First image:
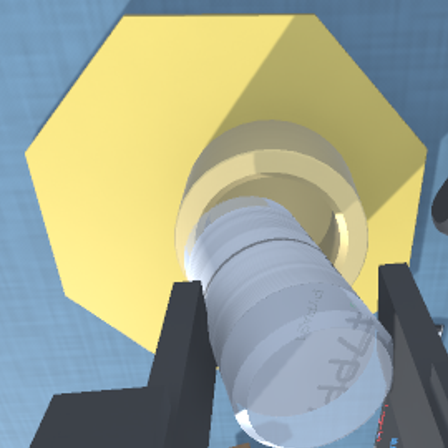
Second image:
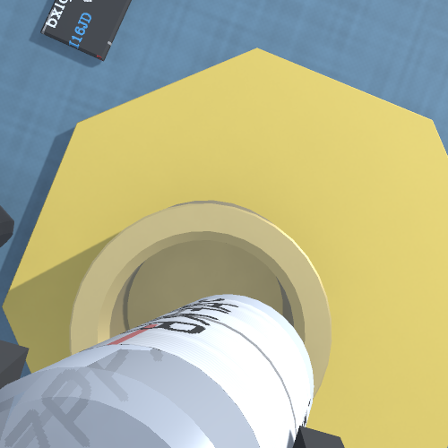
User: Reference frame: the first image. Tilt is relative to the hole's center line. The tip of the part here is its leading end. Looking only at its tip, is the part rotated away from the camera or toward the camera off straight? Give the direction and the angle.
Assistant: Away from the camera, 2.4°
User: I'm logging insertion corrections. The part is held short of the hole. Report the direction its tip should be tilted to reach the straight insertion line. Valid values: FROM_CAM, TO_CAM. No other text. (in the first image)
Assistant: TO_CAM
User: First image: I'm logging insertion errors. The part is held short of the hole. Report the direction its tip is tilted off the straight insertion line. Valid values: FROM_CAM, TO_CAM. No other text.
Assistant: FROM_CAM
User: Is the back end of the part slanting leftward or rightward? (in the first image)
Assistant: It slants rightward.
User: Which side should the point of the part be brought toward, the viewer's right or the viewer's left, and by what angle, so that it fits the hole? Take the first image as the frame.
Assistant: The viewer's right, 15.3°
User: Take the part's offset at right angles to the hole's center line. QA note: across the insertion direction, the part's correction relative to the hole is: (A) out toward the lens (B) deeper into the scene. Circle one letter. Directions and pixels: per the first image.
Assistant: B
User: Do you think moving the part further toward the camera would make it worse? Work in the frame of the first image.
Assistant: Yes
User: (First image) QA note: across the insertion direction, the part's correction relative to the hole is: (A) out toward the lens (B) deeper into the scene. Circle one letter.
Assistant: B
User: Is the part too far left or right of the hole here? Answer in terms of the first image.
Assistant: left
